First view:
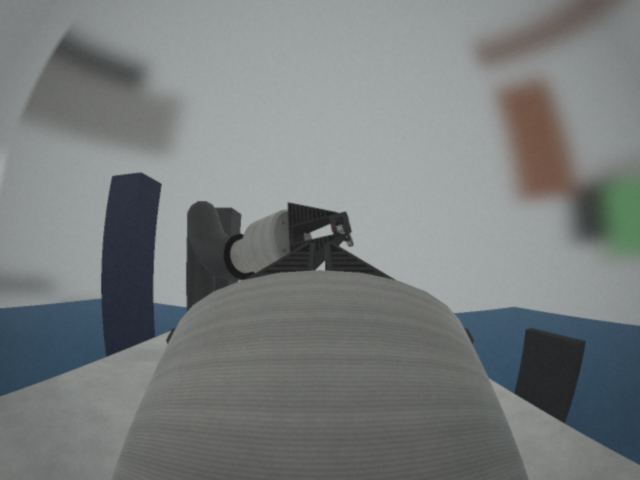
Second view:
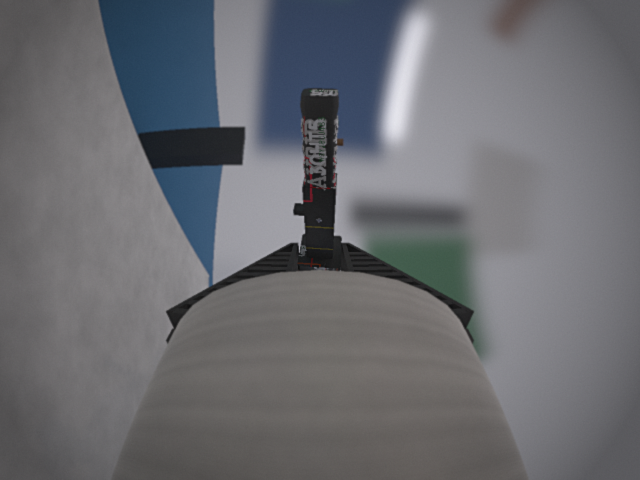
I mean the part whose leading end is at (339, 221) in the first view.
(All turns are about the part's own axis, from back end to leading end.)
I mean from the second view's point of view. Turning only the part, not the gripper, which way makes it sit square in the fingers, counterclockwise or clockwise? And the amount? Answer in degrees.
5° counterclockwise
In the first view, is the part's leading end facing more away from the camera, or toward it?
Toward
